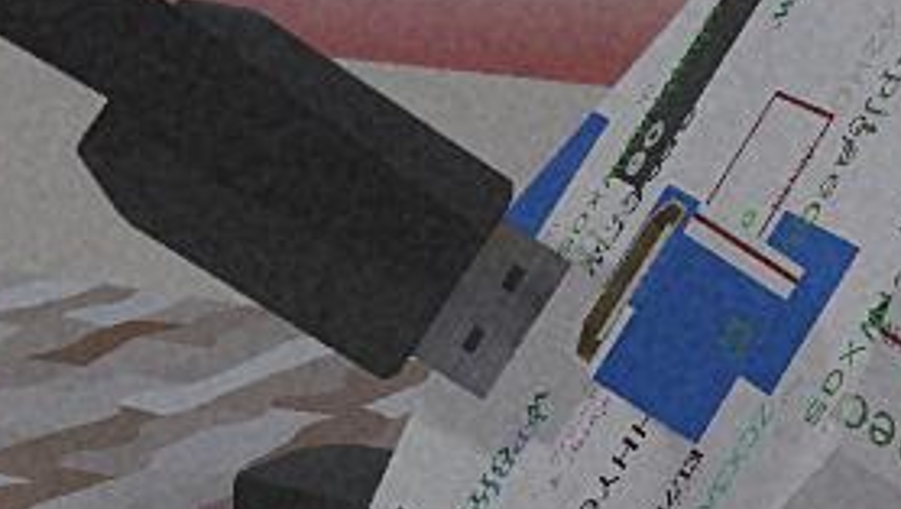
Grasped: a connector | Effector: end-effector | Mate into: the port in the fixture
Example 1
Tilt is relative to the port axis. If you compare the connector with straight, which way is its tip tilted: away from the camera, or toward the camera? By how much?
Away from the camera, 6 degrees

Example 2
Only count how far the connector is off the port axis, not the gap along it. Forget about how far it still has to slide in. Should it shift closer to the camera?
Yes

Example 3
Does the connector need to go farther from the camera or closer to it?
Closer to the camera, by 13.3 mm.

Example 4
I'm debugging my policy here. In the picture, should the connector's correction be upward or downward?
Upward

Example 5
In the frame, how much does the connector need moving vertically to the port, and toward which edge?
8.3 mm, toward the top edge

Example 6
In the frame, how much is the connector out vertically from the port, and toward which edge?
8.3 mm, toward the bottom edge
